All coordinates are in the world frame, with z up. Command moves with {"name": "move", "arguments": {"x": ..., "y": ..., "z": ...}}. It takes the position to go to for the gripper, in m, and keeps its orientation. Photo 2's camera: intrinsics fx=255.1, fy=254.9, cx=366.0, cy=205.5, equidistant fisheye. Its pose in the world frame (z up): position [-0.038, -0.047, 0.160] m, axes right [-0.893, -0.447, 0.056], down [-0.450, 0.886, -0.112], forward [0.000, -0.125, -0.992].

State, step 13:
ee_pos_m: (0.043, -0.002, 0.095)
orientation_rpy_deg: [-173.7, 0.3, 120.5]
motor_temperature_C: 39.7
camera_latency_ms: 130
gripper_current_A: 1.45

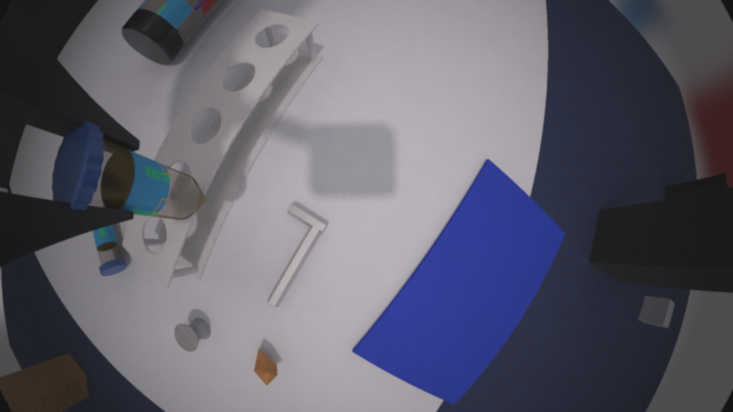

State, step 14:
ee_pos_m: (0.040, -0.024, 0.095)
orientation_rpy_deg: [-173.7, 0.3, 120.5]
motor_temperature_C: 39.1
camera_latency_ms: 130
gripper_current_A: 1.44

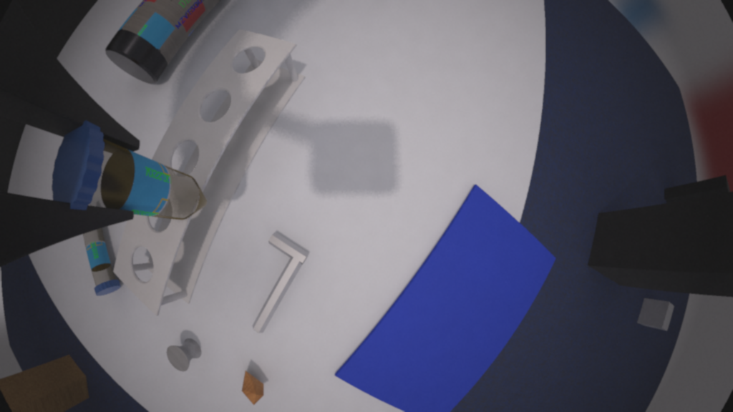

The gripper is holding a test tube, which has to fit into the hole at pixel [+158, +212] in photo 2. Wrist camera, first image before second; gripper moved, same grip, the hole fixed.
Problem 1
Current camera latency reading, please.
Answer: 130 ms

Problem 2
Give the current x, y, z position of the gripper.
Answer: (0.040, -0.024, 0.095)

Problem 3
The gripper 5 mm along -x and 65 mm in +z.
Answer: {"name": "move", "arguments": {"x": 0.035, "y": -0.024, "z": 0.160}}

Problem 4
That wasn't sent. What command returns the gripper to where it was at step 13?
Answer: {"name": "move", "arguments": {"x": 0.043, "y": -0.002, "z": 0.095}}

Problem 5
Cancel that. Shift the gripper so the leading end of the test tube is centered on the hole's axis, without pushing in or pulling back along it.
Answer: {"name": "move", "arguments": {"x": 0.068, "y": -0.003, "z": 0.095}}
